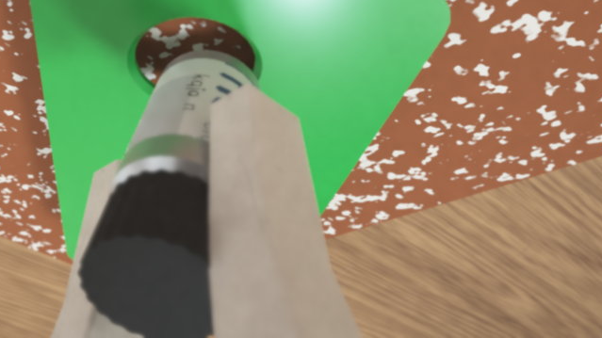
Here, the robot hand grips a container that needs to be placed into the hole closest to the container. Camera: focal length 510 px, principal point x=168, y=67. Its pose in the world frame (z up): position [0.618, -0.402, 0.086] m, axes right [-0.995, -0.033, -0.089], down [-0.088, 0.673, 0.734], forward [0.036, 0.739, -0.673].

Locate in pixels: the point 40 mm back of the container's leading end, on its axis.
x=168, y=241

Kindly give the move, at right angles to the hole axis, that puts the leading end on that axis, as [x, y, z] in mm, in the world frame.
[3.8, -3.7, 0.0]

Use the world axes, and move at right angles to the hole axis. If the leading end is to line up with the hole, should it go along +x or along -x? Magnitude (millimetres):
+x, 3.8 mm

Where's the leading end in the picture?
x=210, y=91

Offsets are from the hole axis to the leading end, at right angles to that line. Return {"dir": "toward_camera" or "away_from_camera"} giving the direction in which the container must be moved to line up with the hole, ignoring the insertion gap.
{"dir": "toward_camera"}

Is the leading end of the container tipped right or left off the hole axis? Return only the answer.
right

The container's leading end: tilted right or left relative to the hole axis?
right

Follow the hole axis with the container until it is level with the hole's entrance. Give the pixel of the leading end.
x=210, y=80

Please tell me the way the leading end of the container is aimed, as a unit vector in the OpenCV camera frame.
[0.22, -0.49, 0.84]

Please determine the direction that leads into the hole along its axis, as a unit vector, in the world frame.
[0.00, 0.00, -1.00]

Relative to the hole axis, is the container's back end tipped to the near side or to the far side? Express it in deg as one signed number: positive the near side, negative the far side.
17

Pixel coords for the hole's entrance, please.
x=193, y=67

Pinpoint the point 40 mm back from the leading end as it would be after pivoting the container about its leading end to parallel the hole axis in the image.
x=201, y=289
